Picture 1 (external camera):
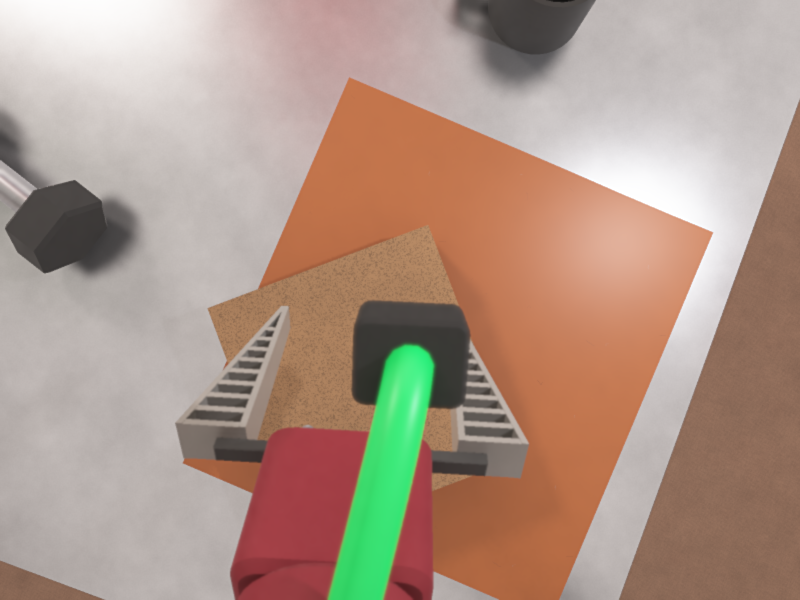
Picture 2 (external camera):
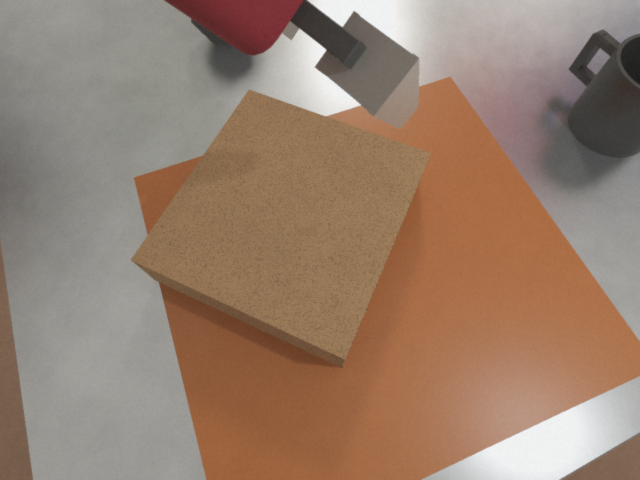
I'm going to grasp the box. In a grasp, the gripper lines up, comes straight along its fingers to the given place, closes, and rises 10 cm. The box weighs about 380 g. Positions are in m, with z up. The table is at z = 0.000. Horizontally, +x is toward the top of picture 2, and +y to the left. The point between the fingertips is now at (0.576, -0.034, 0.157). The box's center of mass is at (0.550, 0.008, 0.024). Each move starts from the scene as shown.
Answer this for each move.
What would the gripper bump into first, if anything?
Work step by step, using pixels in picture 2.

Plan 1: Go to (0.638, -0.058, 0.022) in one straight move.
Path of the gripper's tip: (348, 69) to (364, 134)
Height above the table: 0.157 m to 0.022 m
After 0.118 m, a finger hits the box at (395, 165).
Answer: The box

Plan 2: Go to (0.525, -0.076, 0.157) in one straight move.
Path of the gripper's tip: (348, 69) to (431, 140)
Height above the table: 0.157 m to 0.157 m
Nothing is in the way.
Answer: Nothing
